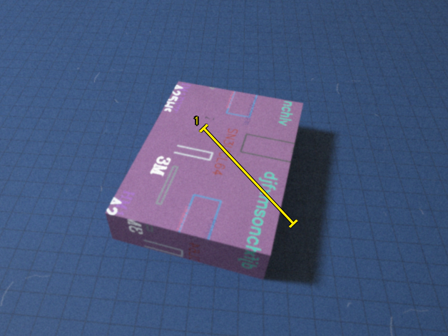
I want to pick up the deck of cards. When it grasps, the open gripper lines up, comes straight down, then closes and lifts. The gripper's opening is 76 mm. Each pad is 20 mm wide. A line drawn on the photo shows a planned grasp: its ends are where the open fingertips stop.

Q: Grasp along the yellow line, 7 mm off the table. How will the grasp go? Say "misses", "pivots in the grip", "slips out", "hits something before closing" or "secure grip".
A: hits something before closing
